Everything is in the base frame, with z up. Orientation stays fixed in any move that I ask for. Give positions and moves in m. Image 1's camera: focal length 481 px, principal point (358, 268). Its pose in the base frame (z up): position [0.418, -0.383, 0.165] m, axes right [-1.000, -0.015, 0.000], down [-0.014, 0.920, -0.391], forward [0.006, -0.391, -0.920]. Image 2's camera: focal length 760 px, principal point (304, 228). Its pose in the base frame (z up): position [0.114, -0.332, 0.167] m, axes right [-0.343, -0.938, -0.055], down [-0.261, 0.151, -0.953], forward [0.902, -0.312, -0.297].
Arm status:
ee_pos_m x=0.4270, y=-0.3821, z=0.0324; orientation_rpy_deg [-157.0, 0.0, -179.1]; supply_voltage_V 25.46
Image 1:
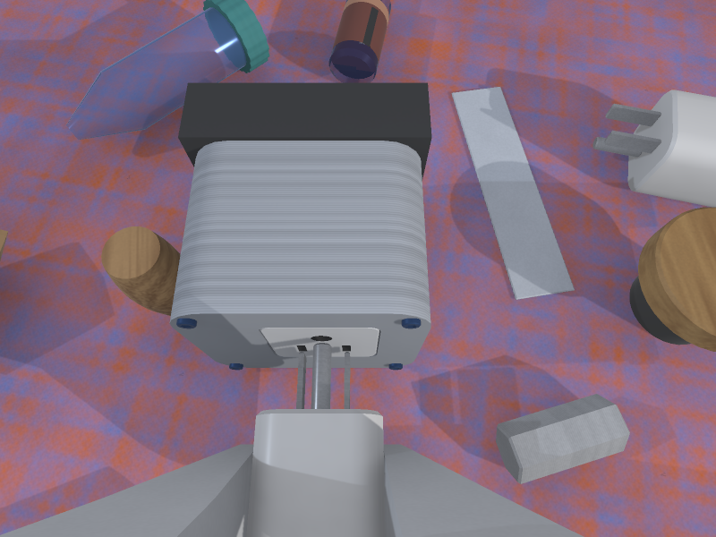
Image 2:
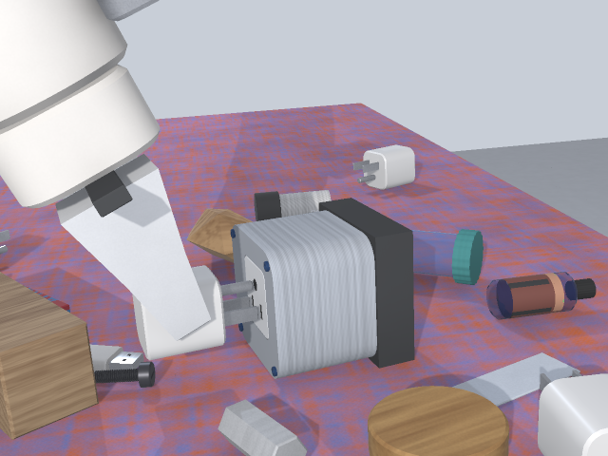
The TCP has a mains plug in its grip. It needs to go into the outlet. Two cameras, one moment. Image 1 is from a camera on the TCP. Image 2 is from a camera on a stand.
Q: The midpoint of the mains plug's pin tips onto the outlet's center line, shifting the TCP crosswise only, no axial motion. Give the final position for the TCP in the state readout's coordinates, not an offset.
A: x=0.4273, y=-0.3821, z=0.0322
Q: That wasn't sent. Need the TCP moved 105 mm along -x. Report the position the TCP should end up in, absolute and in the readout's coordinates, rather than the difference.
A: x=0.3220, y=-0.3821, z=0.0324
